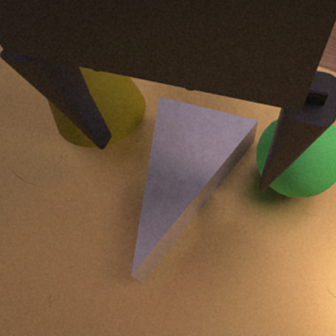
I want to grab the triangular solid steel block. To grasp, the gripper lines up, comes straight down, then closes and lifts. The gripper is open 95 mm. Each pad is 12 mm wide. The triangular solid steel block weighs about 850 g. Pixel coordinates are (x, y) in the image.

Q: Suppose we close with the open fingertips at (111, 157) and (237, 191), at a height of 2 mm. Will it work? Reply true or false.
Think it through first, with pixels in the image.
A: Way in: clear.
The fingers overlap it by 23 mm from their tips.
Width at the pads: 47 mm
Once gripped, the pads press on it about 20° from head-on.
Weight: about 850 g
Center of mass: (189, 162), 7 mm horizontally from the middle of where it's gripped
The pads can hold that.
Answer: true
